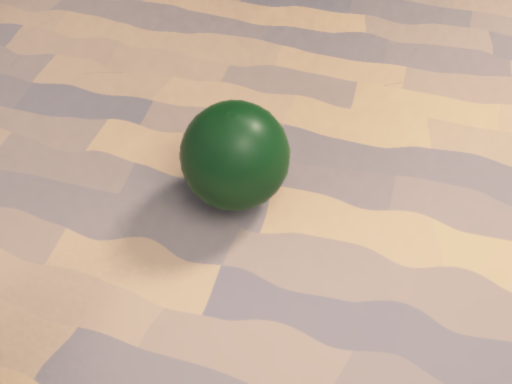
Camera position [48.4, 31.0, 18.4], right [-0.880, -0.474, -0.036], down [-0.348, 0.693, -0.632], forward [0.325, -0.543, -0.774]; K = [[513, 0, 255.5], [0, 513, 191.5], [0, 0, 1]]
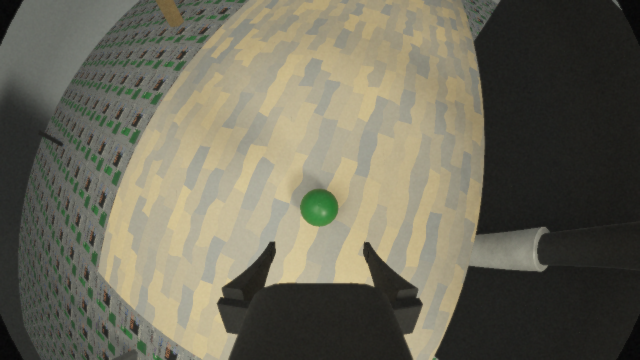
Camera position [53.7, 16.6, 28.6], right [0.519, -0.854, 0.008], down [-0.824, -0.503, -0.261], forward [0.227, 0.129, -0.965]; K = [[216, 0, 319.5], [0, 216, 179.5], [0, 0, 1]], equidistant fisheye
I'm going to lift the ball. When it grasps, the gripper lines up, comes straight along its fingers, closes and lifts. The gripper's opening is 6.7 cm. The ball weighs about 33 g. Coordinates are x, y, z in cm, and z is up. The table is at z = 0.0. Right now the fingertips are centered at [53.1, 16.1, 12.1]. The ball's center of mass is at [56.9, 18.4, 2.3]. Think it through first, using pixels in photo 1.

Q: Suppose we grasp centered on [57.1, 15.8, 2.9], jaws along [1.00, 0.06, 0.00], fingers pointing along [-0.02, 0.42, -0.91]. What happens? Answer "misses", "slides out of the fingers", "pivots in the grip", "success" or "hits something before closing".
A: Open fingertips: [194, 89] and [329, 128]
Their height above the table: 2.9 cm
Way in: clear.
The fingers overlap it by 0.1 cm from their tips.
They meet a corner or a slope.
That's too steep for friction to hold.
Answer: slides out of the fingers
